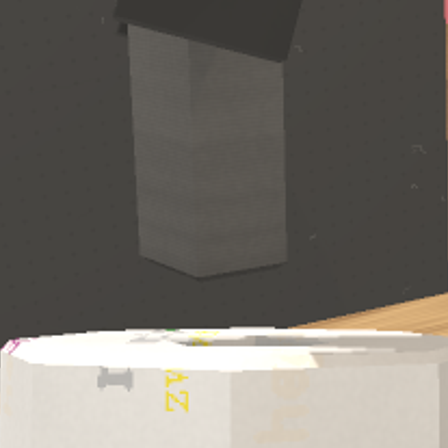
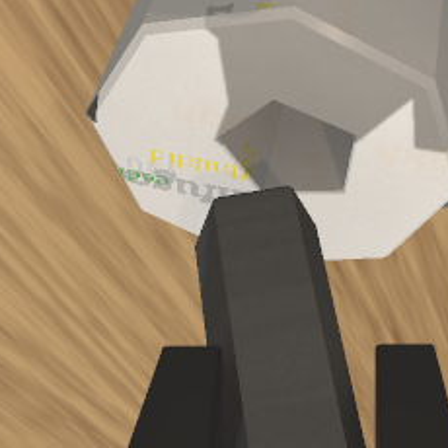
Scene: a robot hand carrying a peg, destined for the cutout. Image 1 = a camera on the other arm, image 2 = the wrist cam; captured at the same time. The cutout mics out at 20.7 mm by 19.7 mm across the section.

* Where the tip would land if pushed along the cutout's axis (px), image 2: [266, 167]
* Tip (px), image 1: [219, 258]

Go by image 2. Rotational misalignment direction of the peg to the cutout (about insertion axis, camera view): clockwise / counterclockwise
counterclockwise
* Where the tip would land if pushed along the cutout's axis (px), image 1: [218, 339]
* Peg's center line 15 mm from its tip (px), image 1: [214, 136]
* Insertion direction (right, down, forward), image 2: [0.14, -0.62, 0.77]
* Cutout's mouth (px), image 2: [290, 153]
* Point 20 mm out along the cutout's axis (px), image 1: [252, 169]
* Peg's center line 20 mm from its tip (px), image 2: [276, 347]

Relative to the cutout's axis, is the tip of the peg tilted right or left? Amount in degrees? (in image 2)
20° left

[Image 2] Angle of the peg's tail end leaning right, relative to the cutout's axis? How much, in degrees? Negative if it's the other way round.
+20

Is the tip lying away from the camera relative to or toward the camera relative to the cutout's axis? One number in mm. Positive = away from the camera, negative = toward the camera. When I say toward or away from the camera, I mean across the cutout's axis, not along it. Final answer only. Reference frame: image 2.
+4

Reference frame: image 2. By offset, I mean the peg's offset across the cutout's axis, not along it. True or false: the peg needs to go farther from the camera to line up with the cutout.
False
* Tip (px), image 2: [254, 218]
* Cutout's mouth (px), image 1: [252, 341]
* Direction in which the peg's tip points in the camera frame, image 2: [-0.20, -0.66, 0.72]

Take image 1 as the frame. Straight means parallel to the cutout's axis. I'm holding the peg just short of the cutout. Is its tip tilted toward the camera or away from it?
Away from the camera.

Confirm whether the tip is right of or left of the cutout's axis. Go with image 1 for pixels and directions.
Left

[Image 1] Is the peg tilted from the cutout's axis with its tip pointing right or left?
Right

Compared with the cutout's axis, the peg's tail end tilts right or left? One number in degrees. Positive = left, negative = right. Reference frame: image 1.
+2
